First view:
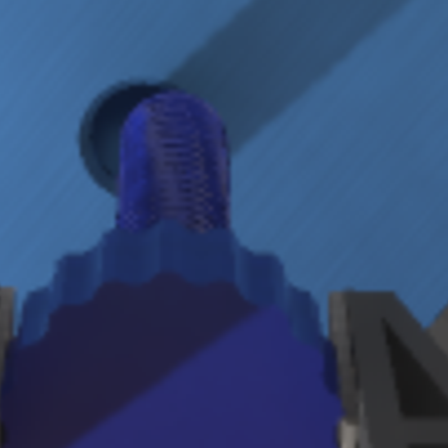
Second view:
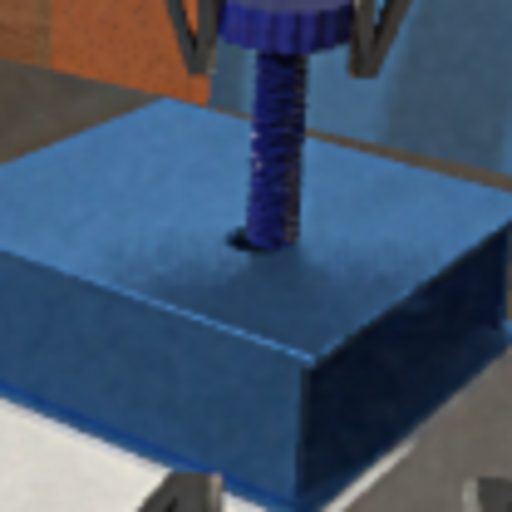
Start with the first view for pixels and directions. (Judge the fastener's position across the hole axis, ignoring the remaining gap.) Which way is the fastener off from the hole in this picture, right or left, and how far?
Right, 2.8 mm
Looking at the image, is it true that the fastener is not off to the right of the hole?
No
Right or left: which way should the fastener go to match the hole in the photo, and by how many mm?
Left, 2.8 mm
